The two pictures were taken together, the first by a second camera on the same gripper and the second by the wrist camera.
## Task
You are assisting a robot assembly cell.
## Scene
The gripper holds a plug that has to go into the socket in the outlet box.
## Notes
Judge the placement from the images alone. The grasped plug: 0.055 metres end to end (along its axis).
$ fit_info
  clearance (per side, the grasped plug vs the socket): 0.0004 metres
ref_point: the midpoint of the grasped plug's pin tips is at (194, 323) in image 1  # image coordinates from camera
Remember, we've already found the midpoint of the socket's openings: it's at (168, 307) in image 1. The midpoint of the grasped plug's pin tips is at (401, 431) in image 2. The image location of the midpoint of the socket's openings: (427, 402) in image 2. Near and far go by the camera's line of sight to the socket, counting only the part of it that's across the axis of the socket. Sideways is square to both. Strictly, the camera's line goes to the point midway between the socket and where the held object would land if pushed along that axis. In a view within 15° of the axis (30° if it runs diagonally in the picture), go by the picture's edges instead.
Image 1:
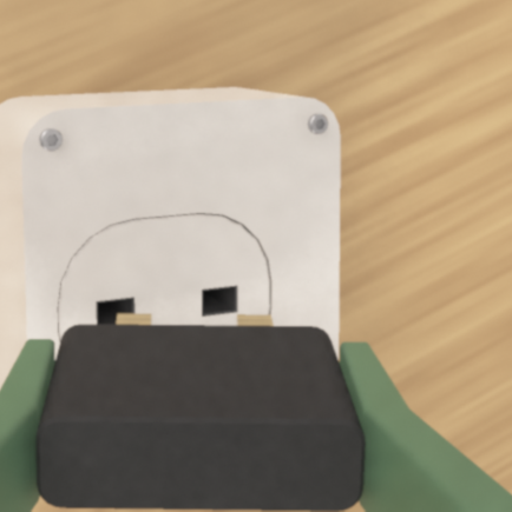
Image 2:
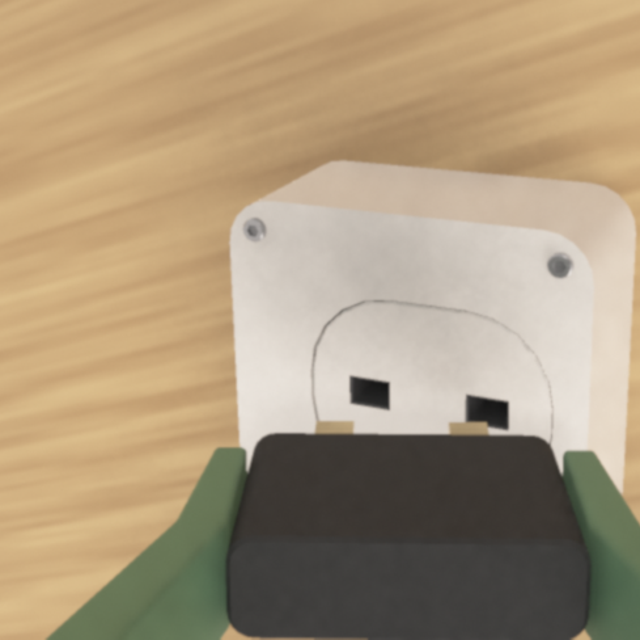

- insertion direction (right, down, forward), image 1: [-0.37, -0.12, 0.92]
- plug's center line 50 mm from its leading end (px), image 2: (406, 572)
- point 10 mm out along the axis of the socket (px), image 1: (189, 319)
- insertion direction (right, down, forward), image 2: [0.41, -0.29, 0.87]
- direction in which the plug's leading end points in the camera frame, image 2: [0.02, -0.22, 0.97]
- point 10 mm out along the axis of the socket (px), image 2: (406, 425)

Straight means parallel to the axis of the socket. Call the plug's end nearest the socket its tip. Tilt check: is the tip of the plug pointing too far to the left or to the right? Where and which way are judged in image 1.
right

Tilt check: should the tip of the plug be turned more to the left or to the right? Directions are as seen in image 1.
left
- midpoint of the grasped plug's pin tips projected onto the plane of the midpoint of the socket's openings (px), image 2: (427, 402)

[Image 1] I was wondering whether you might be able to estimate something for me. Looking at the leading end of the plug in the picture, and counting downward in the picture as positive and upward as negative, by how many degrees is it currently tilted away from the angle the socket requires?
-5°

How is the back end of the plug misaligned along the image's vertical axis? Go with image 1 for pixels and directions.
Tilted down

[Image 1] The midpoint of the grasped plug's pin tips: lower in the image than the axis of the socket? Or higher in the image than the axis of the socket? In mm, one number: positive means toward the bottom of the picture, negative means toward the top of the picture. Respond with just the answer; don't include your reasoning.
0.0
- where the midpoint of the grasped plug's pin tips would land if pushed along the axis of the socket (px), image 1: (168, 307)

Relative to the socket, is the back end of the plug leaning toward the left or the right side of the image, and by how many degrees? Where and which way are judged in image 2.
Toward the right side, 15 degrees
